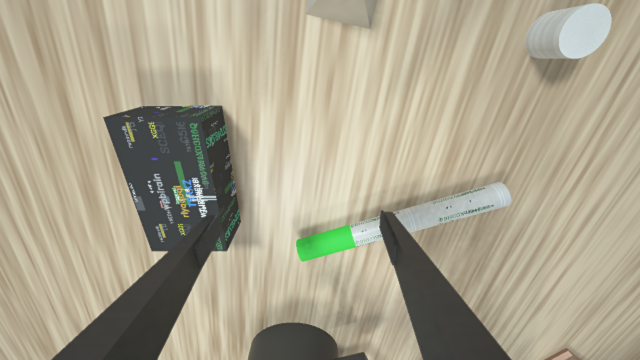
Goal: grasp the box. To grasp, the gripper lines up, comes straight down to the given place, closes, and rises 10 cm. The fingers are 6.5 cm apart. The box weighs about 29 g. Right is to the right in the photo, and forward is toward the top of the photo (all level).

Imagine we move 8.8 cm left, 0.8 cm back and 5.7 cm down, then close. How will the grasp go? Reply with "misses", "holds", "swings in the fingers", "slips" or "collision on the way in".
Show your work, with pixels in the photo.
Open fingertips: (113, 180) and (217, 177)
Their height above the table: 0.9 cm
Way in: a finger hits the box at (201, 187).
Answer: collision on the way in

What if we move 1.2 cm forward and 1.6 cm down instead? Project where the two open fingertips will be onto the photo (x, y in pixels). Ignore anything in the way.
(229, 178) and (374, 175)

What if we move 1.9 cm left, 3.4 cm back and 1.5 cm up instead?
(177, 310) and (334, 308)

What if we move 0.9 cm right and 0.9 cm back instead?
(246, 238) and (399, 236)
